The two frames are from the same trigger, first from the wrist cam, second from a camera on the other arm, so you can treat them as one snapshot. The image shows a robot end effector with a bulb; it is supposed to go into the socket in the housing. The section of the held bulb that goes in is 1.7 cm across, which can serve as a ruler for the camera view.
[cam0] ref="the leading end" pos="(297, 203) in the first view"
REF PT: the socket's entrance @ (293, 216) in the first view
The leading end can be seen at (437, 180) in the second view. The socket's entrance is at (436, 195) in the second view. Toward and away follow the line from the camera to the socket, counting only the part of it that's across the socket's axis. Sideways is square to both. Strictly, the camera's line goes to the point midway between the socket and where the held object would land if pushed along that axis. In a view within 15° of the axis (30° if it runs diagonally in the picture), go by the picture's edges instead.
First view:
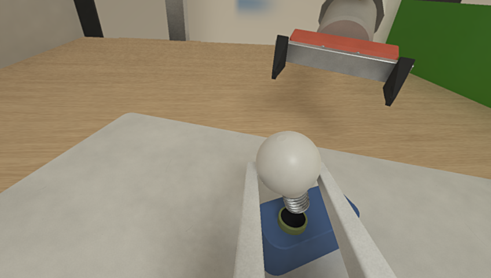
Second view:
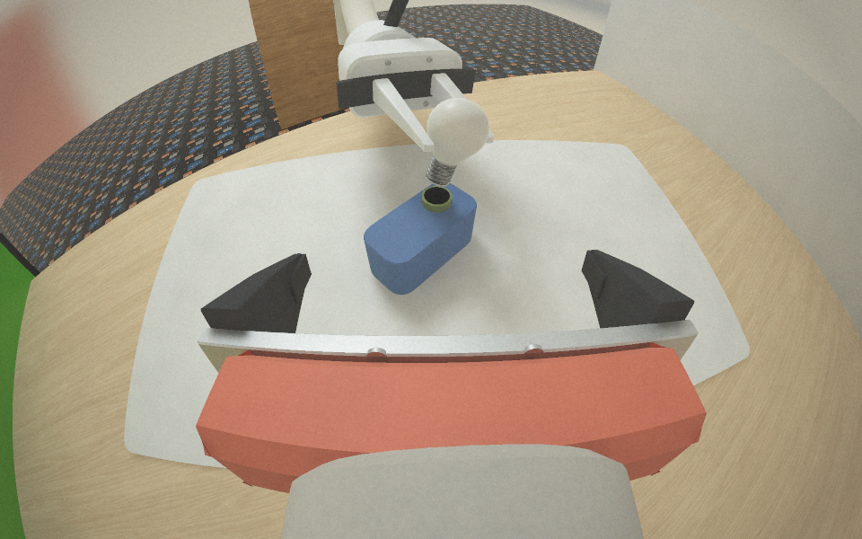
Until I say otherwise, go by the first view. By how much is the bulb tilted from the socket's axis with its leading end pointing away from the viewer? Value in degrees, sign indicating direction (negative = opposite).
10

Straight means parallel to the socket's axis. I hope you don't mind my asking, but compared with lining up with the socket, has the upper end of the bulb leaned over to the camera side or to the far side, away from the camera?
Camera side

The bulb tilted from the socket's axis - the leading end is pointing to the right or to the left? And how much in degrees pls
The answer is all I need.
Right, 17°

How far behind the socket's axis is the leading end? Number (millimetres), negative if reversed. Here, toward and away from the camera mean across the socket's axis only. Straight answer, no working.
0
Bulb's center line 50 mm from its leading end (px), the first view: (284, 148)
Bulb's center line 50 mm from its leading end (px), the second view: (464, 112)
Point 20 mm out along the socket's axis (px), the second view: (437, 172)
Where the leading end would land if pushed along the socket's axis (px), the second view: (436, 195)
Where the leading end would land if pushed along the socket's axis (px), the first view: (293, 216)
